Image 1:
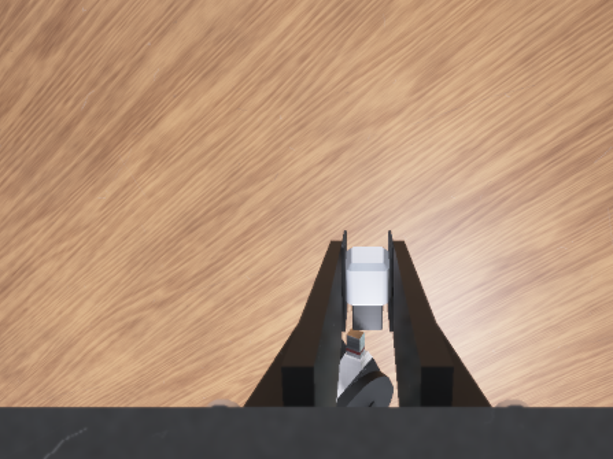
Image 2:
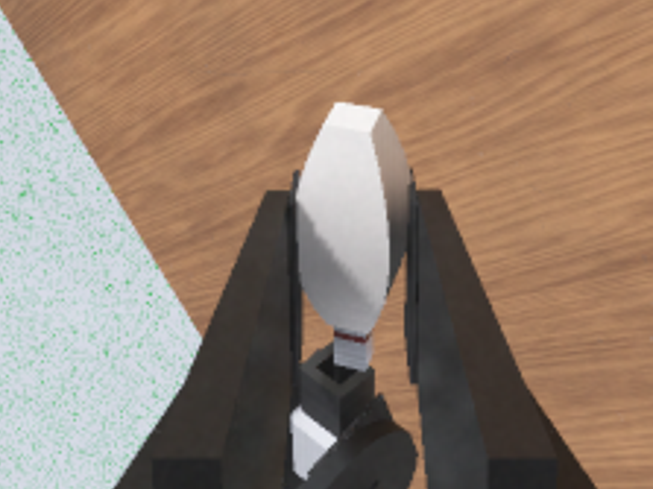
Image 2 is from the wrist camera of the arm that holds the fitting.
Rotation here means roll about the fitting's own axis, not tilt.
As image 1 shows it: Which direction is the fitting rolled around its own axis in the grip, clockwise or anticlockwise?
Anticlockwise
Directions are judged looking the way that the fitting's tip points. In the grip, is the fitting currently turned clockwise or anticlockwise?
Clockwise
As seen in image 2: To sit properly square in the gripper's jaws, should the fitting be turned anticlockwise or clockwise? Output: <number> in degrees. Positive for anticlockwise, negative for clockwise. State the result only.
17.8
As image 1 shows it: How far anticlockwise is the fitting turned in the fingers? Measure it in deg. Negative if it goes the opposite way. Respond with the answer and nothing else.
17.8
